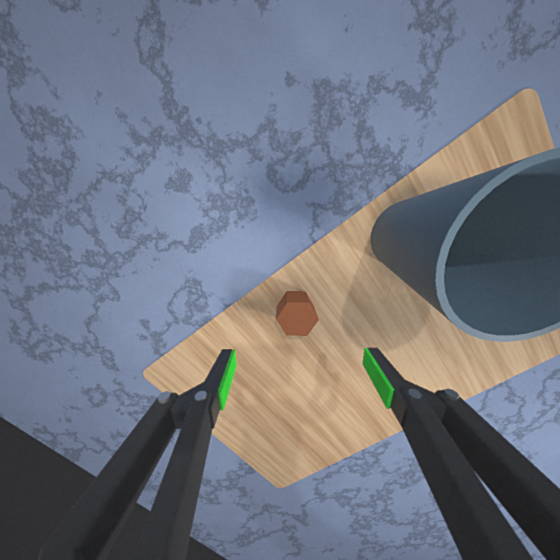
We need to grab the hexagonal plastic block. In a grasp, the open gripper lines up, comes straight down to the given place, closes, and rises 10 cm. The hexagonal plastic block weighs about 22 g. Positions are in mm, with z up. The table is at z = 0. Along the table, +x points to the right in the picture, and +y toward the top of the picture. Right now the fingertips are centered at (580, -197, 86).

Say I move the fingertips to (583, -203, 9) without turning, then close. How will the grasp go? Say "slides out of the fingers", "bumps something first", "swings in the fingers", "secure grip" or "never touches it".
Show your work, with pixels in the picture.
Open fingertips: (256, 308) and (334, 307)
Their height above the table: 9 mm
Way in: clear.
The fingers overlap it by 17 mm from their tips.
Width at the pads: 36 mm
Once gripped, the pads press on it head-on.
Weight: about 22 g
Center of mass: (296, 312), 3 mm horizontally from the middle of where it's gripped
The pads can hold that.
Answer: secure grip

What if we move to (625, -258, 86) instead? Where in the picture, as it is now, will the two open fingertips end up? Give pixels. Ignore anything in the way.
(308, 432) and (418, 431)

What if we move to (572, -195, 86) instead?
(222, 353) and (350, 351)
